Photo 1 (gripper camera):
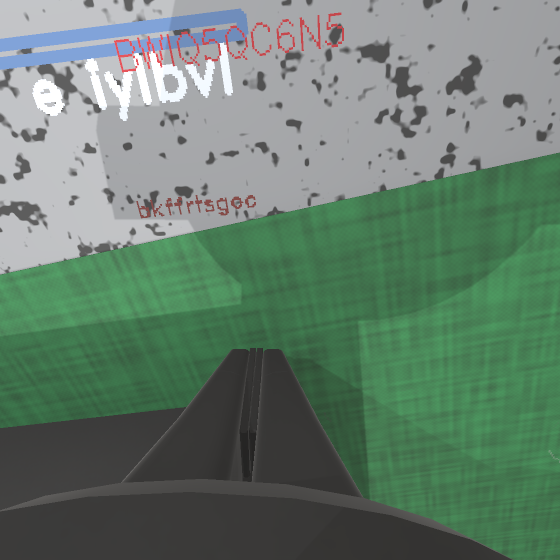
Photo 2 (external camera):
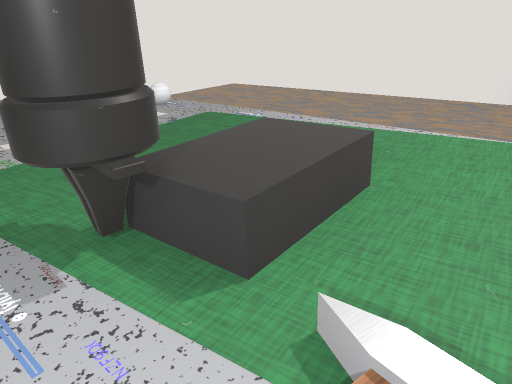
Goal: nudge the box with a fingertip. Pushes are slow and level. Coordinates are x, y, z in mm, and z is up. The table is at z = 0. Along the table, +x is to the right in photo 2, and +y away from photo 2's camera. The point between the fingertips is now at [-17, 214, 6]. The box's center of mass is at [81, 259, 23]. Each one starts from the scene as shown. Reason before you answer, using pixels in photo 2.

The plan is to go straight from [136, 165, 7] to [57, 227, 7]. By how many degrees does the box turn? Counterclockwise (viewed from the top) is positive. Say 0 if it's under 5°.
Center of mass: [258, 175]
Path: [364, 263] to [223, 216]
Looking along the push, its line passes 41 mm left of the center of mass.
Pushing on the left turns it clockwise.
Answer: -34

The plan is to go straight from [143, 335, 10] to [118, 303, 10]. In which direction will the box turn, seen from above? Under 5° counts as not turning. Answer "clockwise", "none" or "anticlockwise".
Center of mass: [258, 175]
Path: [324, 157] to [301, 170]
Looking along the push, its line passes 2 mm left of the center of mass.
That leaves almost no lever to turn it.
Answer: none

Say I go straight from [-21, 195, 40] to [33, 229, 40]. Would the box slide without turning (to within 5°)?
Center of mass: [258, 175]
Path: [79, 194] to [183, 170]
The line of the push goes through the center of mass.
That leaves almost no lever to turn it.
Answer: Yes.

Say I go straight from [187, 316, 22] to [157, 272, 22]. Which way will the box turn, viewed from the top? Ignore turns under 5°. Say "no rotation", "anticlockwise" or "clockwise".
Center of mass: [258, 175]
Path: [379, 149] to [357, 167]
Looking along the push, its line passes 56 mm left of the center of mass.
Pushing on the left turns it clockwise.
Answer: clockwise
